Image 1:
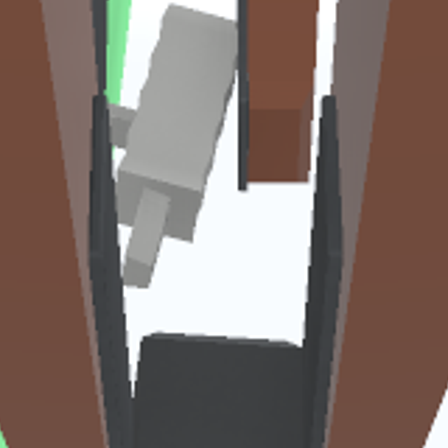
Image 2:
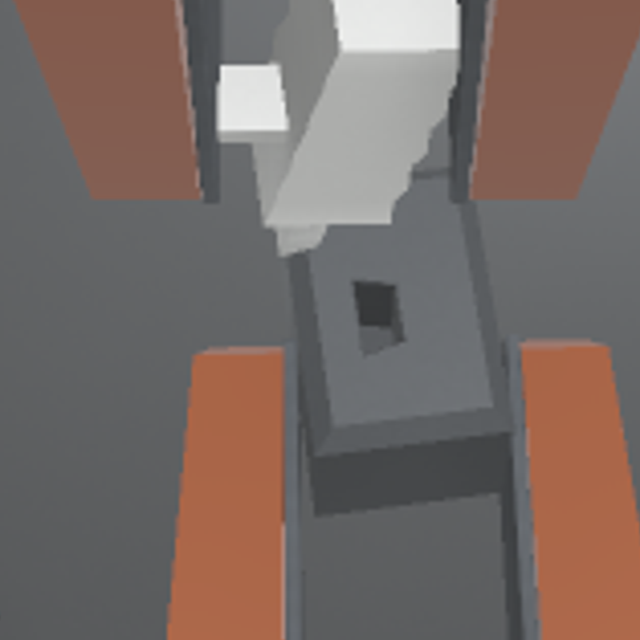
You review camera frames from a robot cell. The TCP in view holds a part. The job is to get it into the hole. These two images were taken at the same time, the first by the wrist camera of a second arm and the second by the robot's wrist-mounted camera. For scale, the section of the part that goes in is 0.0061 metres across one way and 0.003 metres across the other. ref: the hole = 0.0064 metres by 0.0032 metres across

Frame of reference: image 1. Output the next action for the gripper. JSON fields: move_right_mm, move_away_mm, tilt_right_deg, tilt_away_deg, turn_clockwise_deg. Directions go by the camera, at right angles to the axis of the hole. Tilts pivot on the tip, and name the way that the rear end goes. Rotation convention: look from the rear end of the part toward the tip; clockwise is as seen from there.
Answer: {"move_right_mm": 6.5, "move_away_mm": -2.1, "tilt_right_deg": -12, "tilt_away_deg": -1, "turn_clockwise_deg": 0}
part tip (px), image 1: (136, 274)
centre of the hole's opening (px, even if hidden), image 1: (197, 379)
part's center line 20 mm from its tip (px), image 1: (179, 122)
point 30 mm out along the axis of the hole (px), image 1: (200, 130)
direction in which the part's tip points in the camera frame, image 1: [-0.21, 0.91, -0.36]
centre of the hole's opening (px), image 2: (378, 315)
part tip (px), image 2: (293, 220)
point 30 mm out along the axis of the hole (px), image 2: (389, 136)
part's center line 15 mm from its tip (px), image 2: (337, 120)
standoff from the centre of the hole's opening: 13.3 mm
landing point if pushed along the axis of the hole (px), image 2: (294, 294)
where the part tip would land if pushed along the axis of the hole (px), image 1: (133, 387)
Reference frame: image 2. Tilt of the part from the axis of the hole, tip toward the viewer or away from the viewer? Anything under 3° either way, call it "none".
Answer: none
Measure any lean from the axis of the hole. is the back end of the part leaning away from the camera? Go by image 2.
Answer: yes
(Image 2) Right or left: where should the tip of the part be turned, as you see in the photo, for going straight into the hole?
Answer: right
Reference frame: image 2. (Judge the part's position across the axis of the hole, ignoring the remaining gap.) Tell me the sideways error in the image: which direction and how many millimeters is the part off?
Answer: Left, 6.6 mm
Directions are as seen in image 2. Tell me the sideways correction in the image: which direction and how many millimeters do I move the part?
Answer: Right, 6.6 mm
